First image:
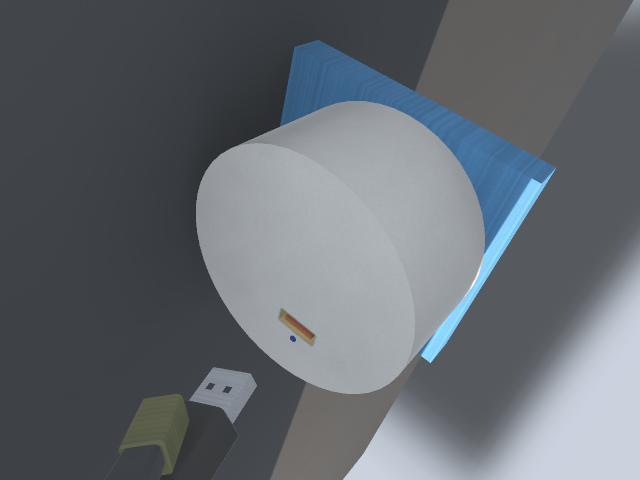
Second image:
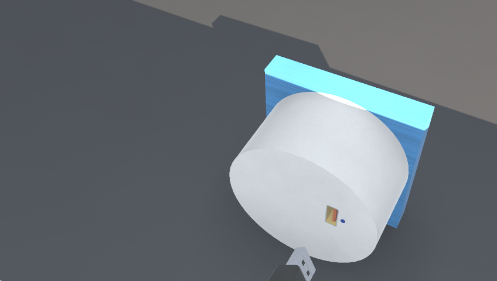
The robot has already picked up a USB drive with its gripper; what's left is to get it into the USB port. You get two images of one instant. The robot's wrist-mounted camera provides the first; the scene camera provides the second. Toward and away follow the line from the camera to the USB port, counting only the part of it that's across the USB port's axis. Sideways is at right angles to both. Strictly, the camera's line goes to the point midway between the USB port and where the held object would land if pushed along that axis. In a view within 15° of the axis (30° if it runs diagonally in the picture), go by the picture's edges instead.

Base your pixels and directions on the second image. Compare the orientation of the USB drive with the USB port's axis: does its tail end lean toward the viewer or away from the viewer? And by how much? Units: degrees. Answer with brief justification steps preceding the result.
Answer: Tip at (306, 258)
10 mm back along its center line: (296, 275)
If it were straight, that would be at (294, 278)
The difference has a component of 2.7 px toward the viewer
At about 1.08 px/mm, that's 2.7 / 1.08 = 2.5 mm
Its tail end leans asin(2.5 / 10) = 14° that way, so its tip points away from the viewer
Answer: 14 deg toward
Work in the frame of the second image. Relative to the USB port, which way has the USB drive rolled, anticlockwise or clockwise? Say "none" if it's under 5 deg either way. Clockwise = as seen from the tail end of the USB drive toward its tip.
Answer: anticlockwise
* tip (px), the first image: (235, 375)
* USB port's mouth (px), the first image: (296, 327)
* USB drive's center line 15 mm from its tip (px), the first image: (200, 426)
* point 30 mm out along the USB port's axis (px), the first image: (216, 395)
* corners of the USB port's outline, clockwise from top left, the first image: (281, 308), (315, 335), (311, 345), (278, 319)
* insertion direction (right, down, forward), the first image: [0.61, -0.43, 0.66]
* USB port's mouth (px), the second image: (331, 215)
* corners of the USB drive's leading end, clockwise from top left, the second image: (295, 246), (305, 246), (316, 269), (306, 269)
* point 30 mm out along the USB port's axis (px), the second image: (300, 271)
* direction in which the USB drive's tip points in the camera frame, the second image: [0.45, -0.50, 0.74]
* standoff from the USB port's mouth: 23.3 mm
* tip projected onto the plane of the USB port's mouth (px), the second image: (330, 215)
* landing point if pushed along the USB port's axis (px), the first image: (295, 324)
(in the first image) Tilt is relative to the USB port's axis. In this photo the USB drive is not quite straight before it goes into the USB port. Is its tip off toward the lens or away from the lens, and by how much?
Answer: Away from the lens, 2°
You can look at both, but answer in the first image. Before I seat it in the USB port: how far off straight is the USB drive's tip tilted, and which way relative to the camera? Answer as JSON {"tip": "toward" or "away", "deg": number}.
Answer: {"tip": "away", "deg": 2}
